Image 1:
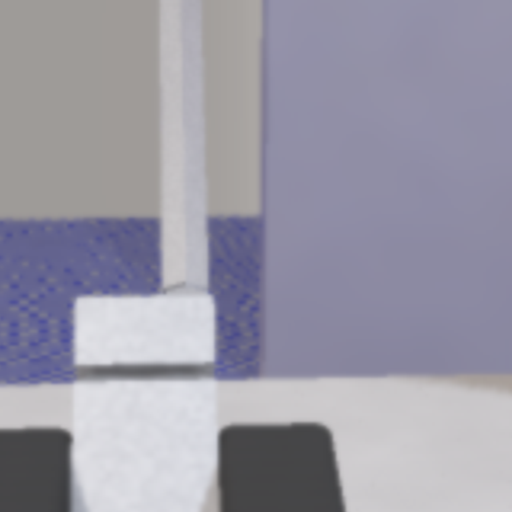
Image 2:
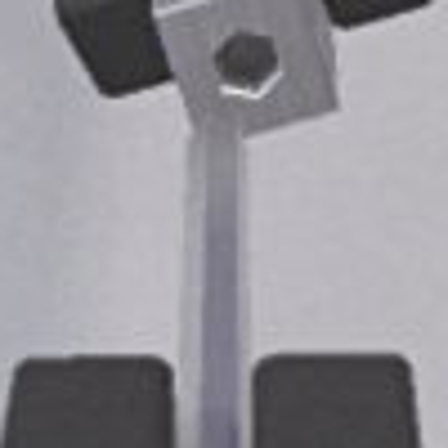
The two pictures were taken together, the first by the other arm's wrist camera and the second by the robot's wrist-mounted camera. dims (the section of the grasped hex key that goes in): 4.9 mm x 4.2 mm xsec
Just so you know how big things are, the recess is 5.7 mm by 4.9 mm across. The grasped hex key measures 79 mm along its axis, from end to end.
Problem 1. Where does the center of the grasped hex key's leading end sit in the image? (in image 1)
(185, 297)
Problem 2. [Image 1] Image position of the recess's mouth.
(146, 328)
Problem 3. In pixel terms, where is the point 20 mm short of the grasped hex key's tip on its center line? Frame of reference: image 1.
(182, 124)
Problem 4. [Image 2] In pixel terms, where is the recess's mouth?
(246, 63)
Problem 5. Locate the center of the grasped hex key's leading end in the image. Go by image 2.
(217, 142)
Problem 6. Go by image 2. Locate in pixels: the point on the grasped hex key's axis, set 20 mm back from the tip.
(215, 254)
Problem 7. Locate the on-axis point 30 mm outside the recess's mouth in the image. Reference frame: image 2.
(245, 216)
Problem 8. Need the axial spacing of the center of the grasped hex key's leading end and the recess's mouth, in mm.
5
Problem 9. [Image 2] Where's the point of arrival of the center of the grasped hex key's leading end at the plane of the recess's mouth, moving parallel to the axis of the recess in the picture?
(218, 117)
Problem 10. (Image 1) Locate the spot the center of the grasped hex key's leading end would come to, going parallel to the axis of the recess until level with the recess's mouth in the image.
(186, 348)
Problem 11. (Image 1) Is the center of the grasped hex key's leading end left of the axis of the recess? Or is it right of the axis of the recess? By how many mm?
4 mm right
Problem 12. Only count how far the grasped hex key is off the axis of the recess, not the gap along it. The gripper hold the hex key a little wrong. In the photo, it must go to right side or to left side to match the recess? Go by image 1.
Left side
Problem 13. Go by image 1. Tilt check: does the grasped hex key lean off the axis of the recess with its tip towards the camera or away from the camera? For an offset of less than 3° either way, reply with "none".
none
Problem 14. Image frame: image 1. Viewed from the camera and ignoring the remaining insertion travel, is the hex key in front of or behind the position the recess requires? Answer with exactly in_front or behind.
behind
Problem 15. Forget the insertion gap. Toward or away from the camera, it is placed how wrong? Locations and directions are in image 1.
Too far away from the camera
